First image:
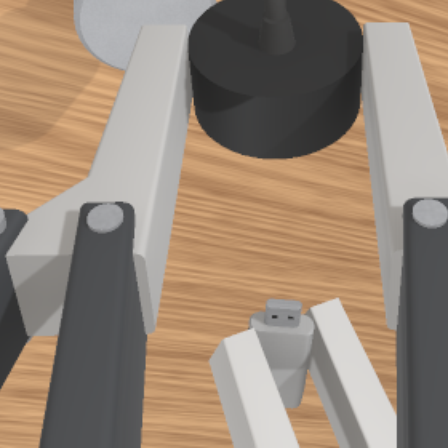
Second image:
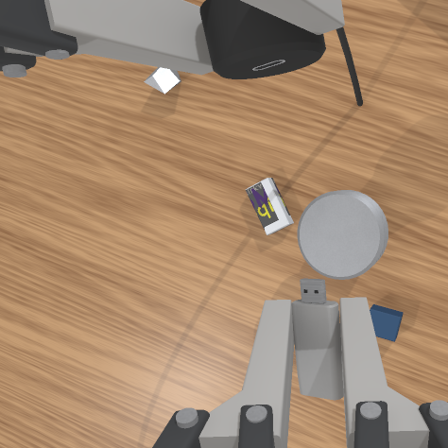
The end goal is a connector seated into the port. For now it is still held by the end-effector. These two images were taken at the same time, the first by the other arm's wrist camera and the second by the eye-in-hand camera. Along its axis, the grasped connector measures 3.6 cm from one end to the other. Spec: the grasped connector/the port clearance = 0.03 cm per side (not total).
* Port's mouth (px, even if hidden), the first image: [278, 109]
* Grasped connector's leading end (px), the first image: [284, 303]
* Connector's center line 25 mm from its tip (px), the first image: [275, 369]
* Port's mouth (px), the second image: [268, 65]
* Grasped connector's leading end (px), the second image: [312, 279]
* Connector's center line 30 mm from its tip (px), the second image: [320, 374]
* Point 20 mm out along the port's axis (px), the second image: [283, 140]
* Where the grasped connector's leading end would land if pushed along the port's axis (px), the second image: [268, 65]
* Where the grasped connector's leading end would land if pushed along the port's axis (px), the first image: [278, 109]

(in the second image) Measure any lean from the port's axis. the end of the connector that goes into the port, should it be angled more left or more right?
left

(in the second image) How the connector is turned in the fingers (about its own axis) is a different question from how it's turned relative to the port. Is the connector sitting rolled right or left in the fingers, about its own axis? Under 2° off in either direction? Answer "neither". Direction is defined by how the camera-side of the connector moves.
Left

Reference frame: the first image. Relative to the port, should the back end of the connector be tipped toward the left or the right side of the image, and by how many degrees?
Toward the right side, 6 degrees

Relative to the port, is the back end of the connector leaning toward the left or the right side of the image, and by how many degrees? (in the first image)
Toward the left side, 6 degrees
